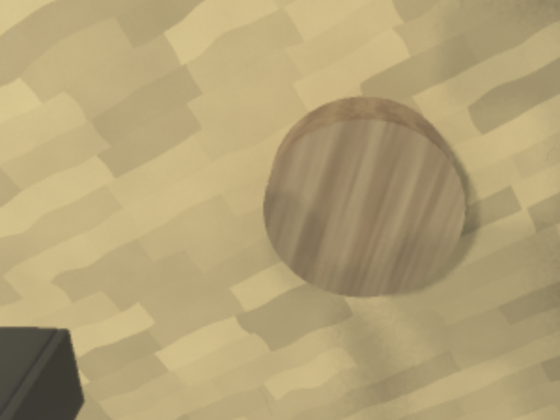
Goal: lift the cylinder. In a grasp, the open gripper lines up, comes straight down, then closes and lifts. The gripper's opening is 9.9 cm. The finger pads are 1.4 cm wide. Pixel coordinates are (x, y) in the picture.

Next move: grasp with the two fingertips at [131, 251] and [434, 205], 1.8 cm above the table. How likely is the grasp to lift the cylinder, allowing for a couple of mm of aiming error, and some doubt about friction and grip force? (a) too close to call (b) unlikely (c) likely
b
